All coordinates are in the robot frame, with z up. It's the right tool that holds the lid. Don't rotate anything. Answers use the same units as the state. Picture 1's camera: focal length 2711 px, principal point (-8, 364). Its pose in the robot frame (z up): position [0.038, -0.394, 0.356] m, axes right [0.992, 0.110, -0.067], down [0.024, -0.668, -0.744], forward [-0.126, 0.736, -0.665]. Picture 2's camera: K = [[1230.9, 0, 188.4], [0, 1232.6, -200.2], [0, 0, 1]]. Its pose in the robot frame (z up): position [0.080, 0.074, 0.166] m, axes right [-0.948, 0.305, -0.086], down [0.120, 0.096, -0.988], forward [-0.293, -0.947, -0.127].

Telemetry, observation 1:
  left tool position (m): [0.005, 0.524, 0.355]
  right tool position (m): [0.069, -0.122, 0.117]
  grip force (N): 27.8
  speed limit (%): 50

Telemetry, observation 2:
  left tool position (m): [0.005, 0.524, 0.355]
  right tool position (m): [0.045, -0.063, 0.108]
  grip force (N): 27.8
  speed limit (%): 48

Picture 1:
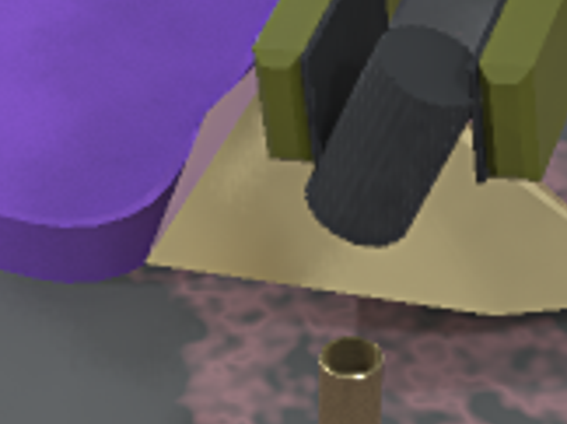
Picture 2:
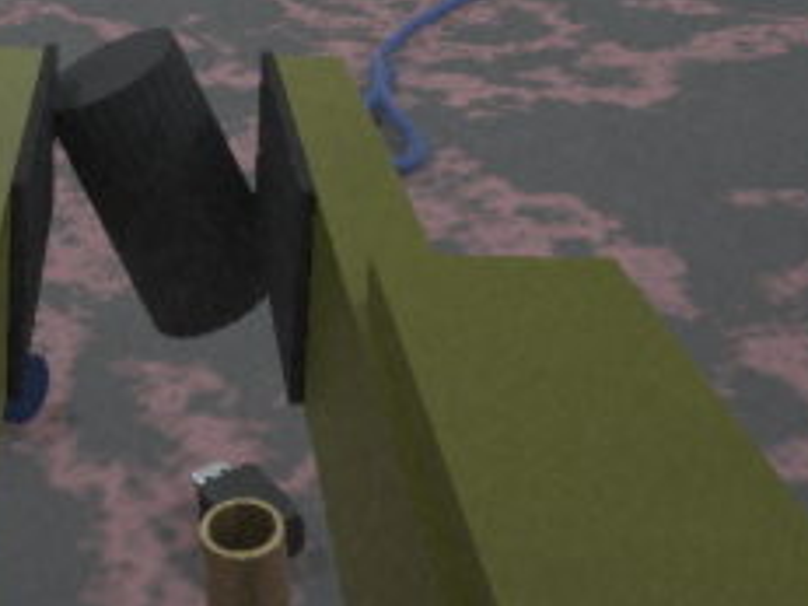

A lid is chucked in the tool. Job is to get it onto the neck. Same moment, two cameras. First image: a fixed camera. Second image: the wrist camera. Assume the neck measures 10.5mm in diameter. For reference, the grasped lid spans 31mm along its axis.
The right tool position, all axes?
[0.045, -0.063, 0.108]

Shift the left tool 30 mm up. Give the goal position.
[0.005, 0.524, 0.385]

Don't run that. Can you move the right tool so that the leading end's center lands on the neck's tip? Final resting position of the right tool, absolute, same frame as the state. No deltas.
[0.045, -0.063, 0.076]
